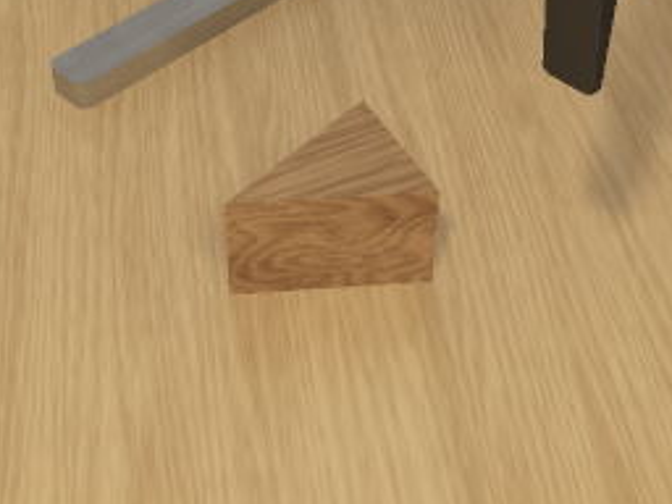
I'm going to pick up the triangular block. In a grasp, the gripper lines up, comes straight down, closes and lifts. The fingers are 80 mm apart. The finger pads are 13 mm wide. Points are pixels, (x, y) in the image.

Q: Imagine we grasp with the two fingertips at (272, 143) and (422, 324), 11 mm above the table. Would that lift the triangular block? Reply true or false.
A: true
